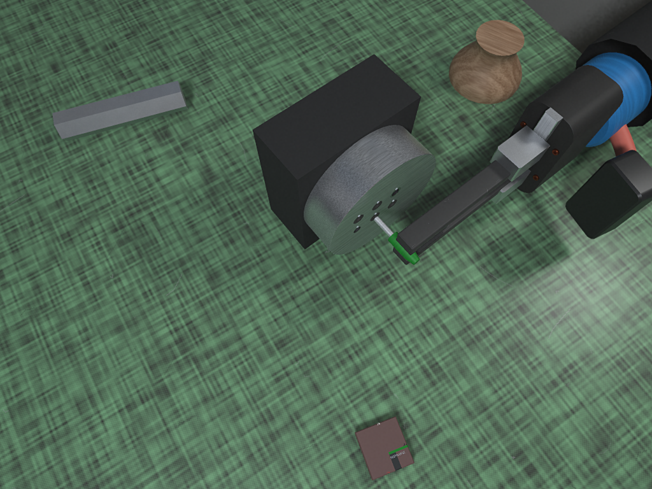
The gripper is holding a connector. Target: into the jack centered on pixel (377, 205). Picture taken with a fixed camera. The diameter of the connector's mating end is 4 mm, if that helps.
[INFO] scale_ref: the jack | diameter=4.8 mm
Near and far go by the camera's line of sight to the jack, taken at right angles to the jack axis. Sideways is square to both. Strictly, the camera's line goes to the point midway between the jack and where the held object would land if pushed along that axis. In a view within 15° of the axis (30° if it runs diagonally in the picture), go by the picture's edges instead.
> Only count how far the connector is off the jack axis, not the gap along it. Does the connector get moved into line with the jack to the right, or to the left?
right
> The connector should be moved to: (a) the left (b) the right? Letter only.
b
